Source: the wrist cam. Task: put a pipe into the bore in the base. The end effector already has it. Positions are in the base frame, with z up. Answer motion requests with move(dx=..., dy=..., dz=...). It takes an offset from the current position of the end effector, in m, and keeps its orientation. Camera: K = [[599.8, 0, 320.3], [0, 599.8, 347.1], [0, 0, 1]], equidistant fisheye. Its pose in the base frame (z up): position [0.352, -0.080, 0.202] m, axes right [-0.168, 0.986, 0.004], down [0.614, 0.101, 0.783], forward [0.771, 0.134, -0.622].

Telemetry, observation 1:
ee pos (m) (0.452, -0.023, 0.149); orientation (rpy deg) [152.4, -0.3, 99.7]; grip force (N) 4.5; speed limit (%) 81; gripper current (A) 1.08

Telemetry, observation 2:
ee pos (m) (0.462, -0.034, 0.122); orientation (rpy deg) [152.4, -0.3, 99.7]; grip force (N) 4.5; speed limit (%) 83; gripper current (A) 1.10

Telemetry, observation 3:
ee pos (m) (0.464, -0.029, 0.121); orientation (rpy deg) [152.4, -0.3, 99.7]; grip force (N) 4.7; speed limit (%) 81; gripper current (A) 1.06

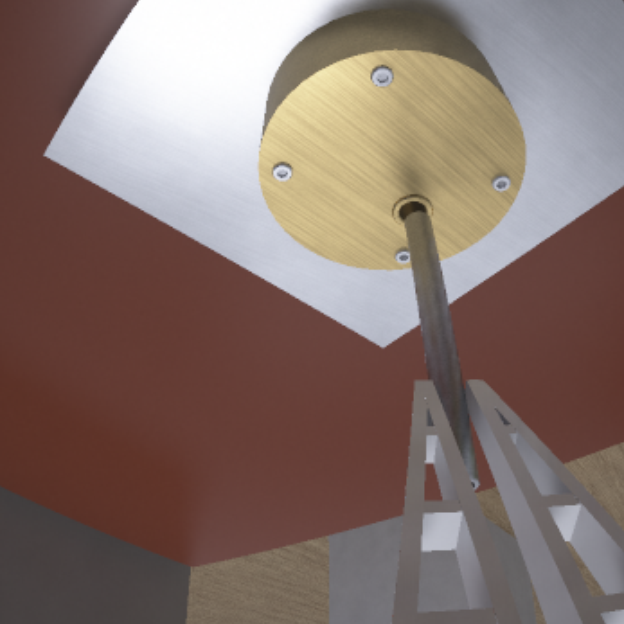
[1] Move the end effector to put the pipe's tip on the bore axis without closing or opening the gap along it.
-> move(dx=0.004, dy=0.001, dz=0.000)

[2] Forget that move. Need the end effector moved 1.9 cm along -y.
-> move(dx=0.000, dy=-0.019, dz=0.000)

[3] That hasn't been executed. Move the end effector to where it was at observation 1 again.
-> move(dx=-0.012, dy=0.006, dz=0.028)

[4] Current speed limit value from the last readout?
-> 81%
